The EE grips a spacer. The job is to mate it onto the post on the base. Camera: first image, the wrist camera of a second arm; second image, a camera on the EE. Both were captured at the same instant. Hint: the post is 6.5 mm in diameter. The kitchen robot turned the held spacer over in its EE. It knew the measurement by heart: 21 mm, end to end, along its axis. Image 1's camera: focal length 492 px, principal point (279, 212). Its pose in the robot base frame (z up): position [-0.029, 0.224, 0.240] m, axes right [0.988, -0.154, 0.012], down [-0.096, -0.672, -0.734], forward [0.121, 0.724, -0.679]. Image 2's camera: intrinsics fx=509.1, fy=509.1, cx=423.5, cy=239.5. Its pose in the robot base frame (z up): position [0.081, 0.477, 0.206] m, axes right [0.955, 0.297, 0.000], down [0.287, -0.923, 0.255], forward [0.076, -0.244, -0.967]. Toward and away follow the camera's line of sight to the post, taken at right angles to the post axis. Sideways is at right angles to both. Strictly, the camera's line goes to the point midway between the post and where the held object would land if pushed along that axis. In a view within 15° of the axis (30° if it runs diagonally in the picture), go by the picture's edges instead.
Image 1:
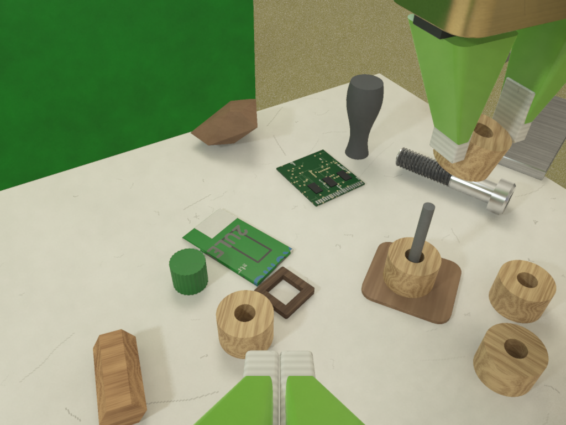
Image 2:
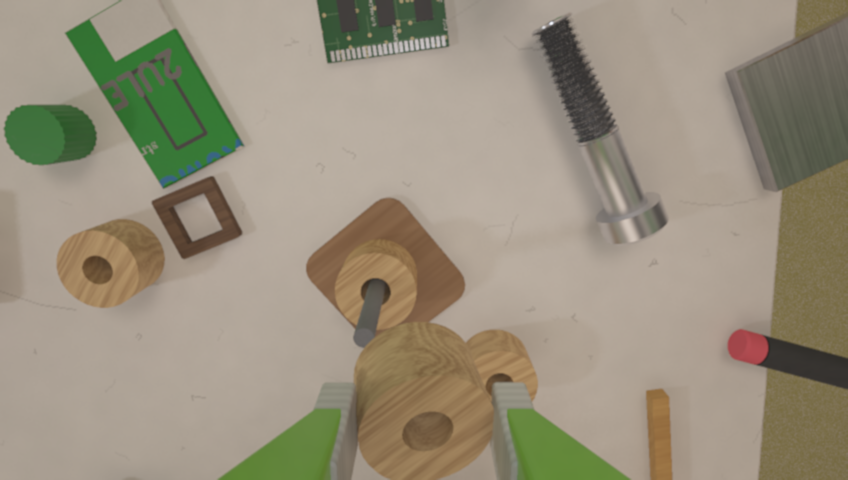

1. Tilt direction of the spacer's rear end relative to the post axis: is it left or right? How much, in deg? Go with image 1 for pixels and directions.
Right, 14°
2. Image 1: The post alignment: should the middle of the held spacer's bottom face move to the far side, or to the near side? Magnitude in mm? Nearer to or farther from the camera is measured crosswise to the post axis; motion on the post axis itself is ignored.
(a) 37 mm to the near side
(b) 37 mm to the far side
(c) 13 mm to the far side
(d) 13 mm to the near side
d
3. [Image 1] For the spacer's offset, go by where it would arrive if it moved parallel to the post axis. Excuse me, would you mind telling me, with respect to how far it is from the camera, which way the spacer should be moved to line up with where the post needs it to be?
Nearer the camera
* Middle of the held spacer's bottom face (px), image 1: (460, 161)
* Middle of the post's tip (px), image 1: (429, 206)
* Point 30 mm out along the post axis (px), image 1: (442, 161)
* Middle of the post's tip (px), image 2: (363, 338)
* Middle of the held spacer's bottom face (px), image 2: (413, 371)
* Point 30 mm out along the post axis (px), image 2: (349, 391)
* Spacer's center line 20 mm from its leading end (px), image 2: (427, 429)
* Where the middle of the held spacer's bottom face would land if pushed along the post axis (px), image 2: (415, 332)
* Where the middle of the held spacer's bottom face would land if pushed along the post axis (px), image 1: (449, 195)
